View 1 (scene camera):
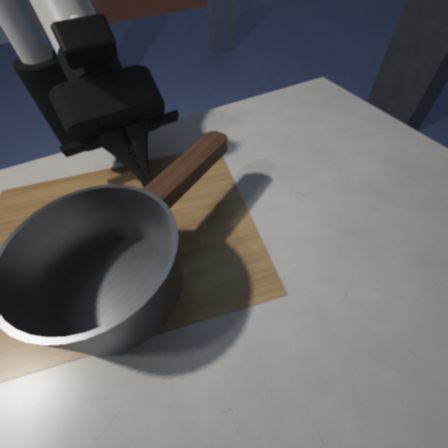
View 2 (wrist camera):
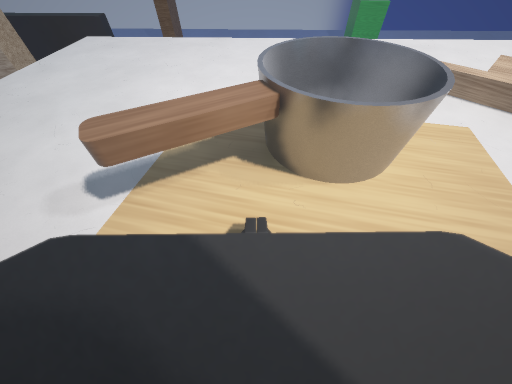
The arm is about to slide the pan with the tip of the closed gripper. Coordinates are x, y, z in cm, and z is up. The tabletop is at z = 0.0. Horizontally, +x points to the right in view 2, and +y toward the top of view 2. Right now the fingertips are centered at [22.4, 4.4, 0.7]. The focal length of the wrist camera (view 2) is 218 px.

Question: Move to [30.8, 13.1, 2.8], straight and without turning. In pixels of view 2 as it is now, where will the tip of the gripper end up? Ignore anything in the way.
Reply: [370, 110]

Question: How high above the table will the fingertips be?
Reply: 2.8 cm

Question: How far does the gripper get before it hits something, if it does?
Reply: About 5.3 cm
